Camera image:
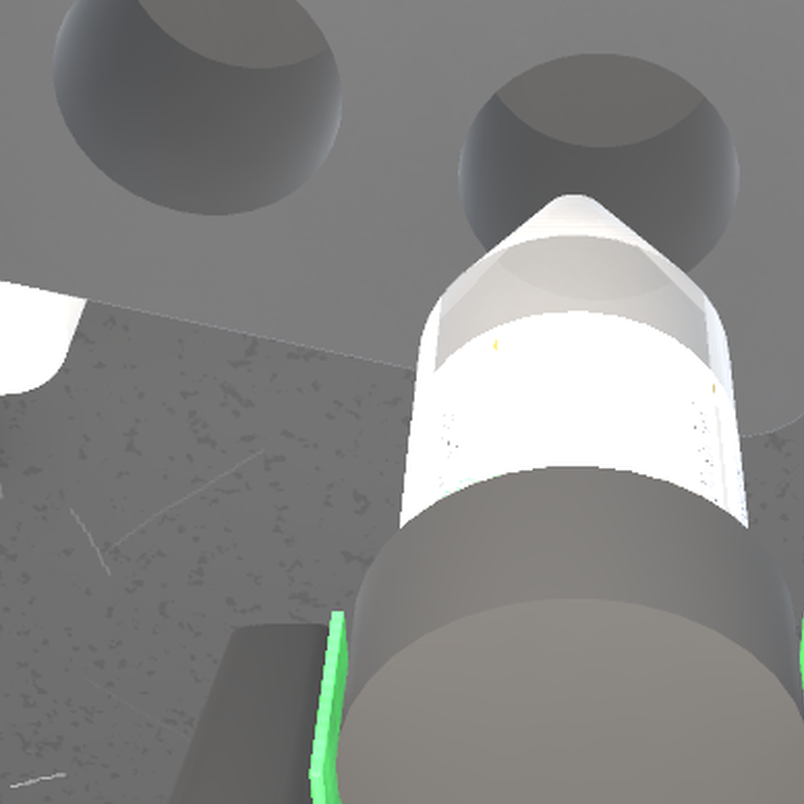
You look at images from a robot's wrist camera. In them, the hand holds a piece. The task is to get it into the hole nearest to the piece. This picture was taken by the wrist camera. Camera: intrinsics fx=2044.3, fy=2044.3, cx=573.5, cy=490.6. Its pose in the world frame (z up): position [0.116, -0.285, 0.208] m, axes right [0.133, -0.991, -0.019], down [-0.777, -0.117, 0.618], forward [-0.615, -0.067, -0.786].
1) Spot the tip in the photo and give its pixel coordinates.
(573, 225)
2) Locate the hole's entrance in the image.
(598, 182)
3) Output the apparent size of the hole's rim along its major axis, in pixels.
280 px
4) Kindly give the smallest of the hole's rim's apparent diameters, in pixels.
245 px
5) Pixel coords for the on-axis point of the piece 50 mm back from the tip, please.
(573, 579)
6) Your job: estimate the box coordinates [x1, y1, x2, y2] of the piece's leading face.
[539, 194, 608, 254]
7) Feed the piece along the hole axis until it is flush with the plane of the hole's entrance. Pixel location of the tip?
(575, 187)
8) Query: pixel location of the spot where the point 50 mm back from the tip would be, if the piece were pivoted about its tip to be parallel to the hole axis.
(560, 579)
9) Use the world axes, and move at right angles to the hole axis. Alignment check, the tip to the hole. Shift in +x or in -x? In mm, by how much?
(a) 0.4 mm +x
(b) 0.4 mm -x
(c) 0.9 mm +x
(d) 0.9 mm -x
c
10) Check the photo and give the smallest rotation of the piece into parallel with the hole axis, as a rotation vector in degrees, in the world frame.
[-1, 0, 0]
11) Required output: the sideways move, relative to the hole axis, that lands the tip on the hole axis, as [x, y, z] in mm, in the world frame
[0.9, -2.1, 0.0]
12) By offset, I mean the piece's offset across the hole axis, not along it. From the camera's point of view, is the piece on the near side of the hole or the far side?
The far side.
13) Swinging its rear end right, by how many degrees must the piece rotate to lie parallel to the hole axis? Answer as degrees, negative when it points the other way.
-1
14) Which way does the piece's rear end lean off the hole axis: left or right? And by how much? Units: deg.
right, 1 degree
